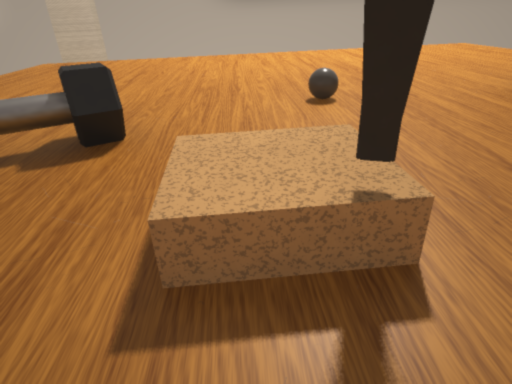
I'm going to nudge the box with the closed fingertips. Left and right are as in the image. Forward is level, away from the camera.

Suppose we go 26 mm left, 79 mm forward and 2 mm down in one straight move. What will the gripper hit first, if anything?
Nothing
